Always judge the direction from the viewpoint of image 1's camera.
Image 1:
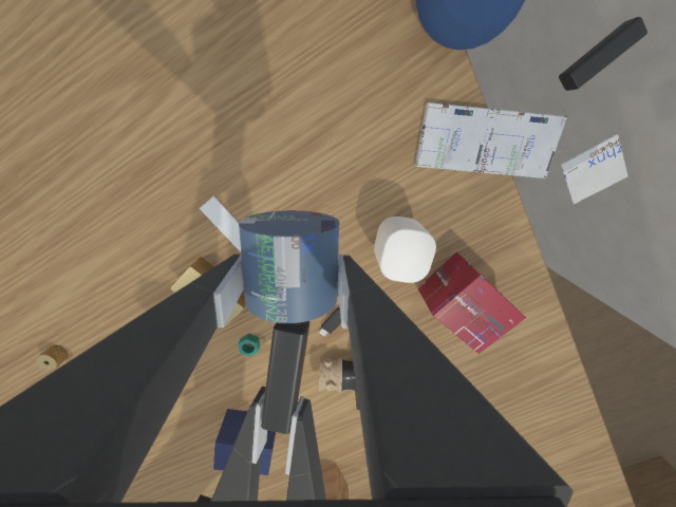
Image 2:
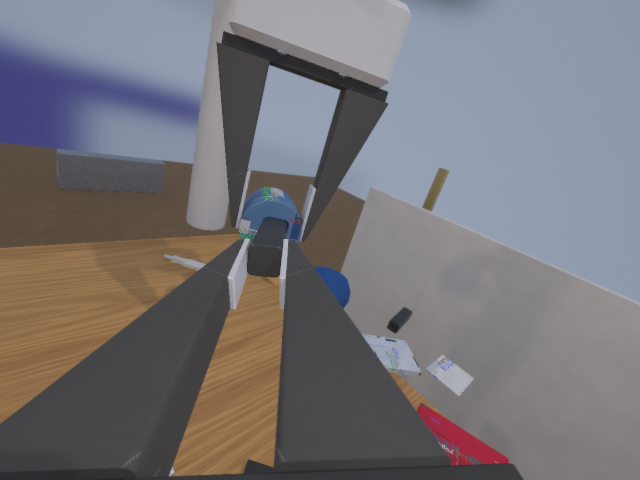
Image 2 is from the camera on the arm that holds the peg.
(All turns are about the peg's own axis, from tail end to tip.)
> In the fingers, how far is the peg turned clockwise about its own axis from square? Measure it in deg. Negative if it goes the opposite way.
-6
